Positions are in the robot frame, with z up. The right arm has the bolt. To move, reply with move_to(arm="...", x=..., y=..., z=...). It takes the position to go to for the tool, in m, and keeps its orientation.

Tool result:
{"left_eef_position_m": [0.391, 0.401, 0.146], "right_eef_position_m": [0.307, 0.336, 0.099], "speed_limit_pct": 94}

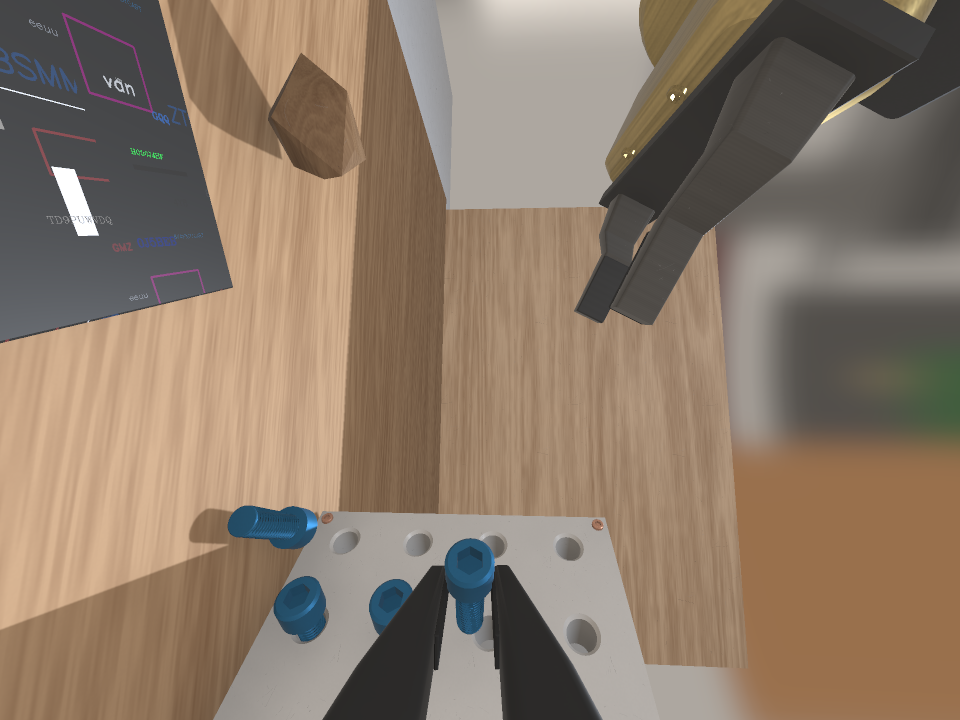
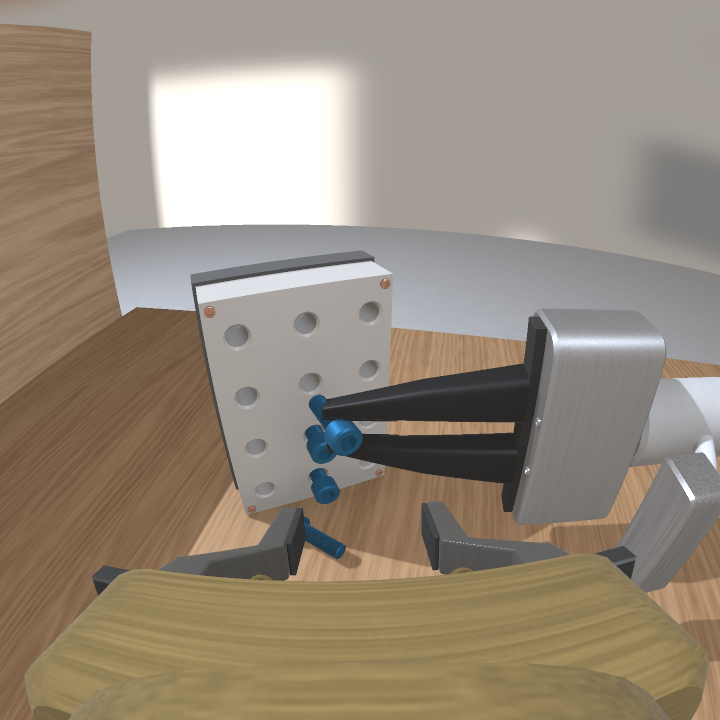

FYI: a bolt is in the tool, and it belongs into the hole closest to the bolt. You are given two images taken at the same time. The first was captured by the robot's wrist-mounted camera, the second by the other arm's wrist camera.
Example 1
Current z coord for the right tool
0.099 m
